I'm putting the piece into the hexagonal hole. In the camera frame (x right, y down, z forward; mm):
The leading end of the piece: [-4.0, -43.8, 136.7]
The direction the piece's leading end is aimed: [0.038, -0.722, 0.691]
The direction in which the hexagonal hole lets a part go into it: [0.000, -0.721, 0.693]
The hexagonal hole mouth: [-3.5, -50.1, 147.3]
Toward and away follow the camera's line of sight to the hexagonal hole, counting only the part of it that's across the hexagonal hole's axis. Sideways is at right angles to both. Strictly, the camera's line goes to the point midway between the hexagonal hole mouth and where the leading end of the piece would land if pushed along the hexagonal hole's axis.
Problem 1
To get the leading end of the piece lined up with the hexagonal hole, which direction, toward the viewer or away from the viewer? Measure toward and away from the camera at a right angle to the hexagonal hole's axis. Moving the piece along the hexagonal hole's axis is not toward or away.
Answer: away
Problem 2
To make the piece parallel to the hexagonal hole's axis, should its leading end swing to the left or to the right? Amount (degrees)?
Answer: 2° left
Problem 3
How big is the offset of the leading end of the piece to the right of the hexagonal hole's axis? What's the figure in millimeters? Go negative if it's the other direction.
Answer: -0.6
